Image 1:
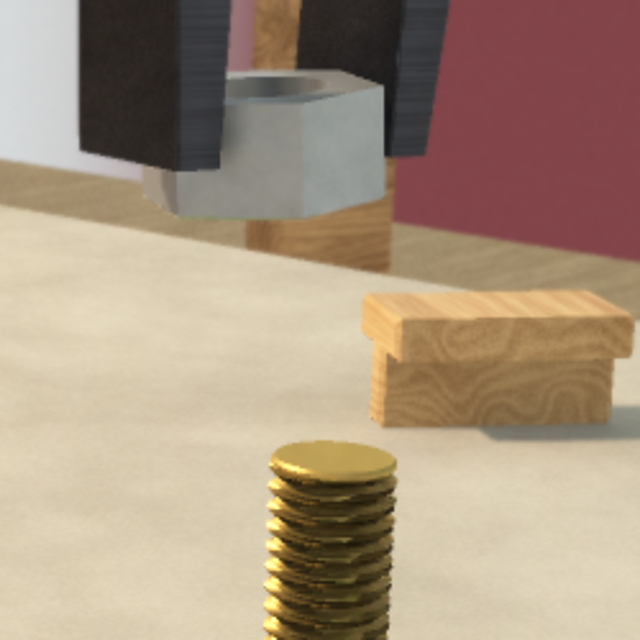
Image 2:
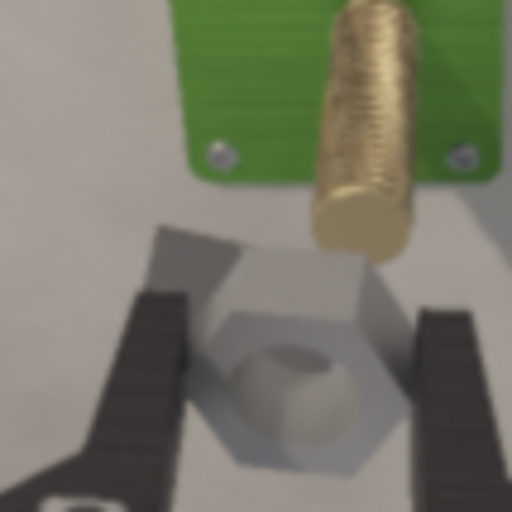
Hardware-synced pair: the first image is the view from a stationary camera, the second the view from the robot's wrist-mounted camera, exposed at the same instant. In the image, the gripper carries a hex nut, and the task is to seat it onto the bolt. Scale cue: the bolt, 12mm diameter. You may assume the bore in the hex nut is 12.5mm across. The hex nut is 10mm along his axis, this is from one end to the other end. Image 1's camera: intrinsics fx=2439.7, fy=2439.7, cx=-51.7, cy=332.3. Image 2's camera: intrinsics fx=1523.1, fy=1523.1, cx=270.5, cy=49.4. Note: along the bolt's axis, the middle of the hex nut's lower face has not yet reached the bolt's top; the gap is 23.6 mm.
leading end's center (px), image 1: (262, 198)
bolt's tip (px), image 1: (334, 456)
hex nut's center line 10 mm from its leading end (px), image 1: (259, 89)
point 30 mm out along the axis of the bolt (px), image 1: (349, 132)
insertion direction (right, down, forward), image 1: [-0.01, 0.98, 0.22]
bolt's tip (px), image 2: (361, 229)
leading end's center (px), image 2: (309, 325)
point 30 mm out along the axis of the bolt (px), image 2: (346, 422)
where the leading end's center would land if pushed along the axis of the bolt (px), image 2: (325, 182)
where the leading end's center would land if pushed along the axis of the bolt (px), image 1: (252, 449)
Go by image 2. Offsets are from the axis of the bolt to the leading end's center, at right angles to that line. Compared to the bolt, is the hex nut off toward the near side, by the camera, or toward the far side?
Toward the near side, 6.1 mm.
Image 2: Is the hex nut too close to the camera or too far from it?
Too close
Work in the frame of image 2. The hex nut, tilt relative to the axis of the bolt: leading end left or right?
right
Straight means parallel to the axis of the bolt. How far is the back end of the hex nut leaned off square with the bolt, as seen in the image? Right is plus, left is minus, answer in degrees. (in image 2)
-4°
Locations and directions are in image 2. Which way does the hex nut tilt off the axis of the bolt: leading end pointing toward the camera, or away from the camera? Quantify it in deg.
away, 1°
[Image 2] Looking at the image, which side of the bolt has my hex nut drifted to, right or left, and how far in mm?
Left, 4.5 mm
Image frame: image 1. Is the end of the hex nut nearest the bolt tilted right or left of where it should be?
right
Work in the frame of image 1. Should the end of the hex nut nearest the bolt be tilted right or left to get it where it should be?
left
